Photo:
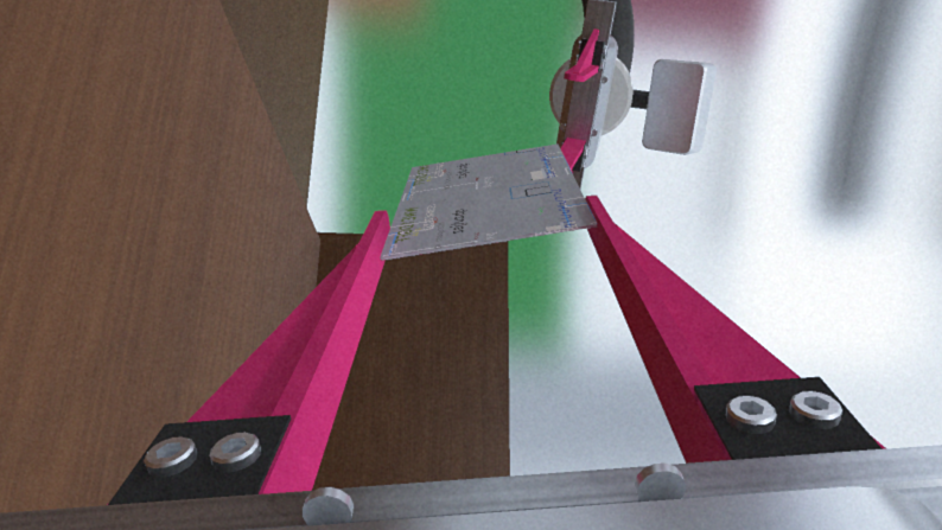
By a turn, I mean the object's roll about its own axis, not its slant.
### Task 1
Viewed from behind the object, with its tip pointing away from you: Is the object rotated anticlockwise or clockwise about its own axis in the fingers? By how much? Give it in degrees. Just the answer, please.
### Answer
5 degrees anticlockwise
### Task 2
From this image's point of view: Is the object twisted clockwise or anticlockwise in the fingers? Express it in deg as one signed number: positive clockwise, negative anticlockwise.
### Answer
-5
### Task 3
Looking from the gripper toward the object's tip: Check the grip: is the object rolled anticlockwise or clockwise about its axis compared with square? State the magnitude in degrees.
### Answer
5 degrees anticlockwise
